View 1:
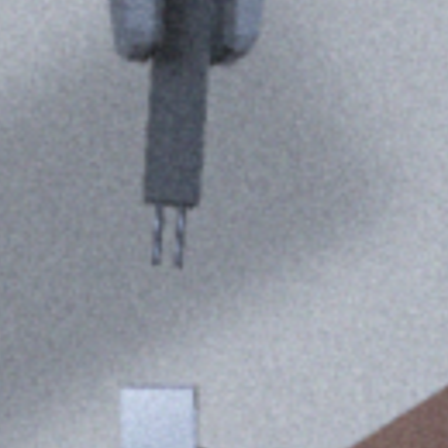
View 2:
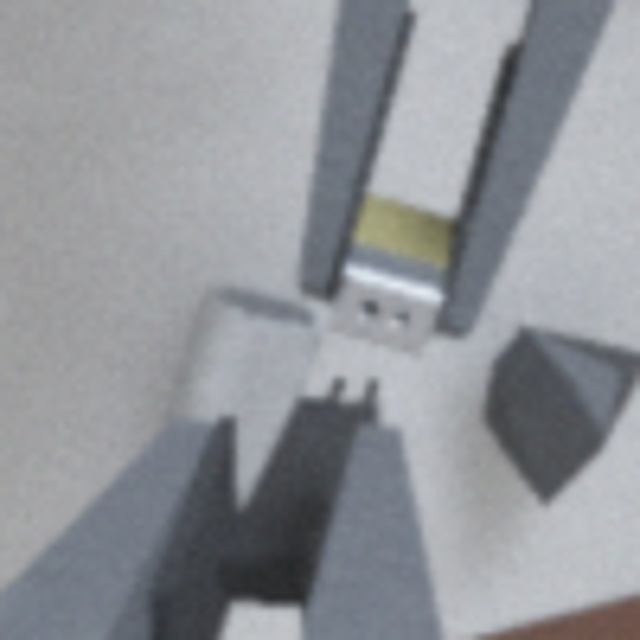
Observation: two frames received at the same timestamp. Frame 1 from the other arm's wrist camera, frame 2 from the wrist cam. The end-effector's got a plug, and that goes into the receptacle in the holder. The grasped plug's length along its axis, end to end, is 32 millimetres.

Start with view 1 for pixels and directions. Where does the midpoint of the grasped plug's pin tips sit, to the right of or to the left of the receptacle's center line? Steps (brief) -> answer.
Leading end at [167, 266], receptacle at [160, 384]
Gap along the axis ≈ 13.3 mm
Pushed straight in, it lands at [168, 383]
Its miss has a component of 8.4 px to the right
Scale that way ≈ 8.78 px/mm
Offset = 8.4 / 8.78 = 1.0 mm
Final answer: right

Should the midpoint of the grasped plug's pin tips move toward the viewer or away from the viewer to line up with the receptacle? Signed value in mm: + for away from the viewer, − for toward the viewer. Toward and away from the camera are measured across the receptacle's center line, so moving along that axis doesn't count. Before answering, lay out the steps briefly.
View 1: leading end at [167, 266], receptacle at [160, 384]
View 2: leading end at [356, 383], receptacle at [384, 313]
Let g be the gap along the axis, d the offset away from view 1's camera, and s the offset to the right in view 1
s ≈ 1.0 mm
In view 1 it looks 13.4 mm out along the axis: 1.0 g + 0.07 d = 13.4
In view 2 it looks 5.5 mm out along the axis: 0.32 g + 0.95 d + 0.05 s = 5.5
Solving: g = 13.3 mm, d = 1.3 mm
Final answer: -1.3

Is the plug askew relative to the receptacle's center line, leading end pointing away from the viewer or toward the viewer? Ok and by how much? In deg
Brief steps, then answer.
If it were straight, the plug would be seen about 92° from end-on
It's seen about 95° from end-on
Its tail end leans 95 - 92 = 3° away from the viewer, so its leading end points toward the viewer
Final answer: toward, 3°
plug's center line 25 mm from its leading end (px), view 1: [181, 43]
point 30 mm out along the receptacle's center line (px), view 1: [156, 113]
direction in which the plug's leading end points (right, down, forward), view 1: [-0.07, 1.00, 0.06]
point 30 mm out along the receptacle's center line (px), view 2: [353, 453]
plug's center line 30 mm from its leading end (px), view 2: [275, 569]
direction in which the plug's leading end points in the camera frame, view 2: [0.09, -0.38, 0.92]
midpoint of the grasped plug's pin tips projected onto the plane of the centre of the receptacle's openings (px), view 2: [370, 326]
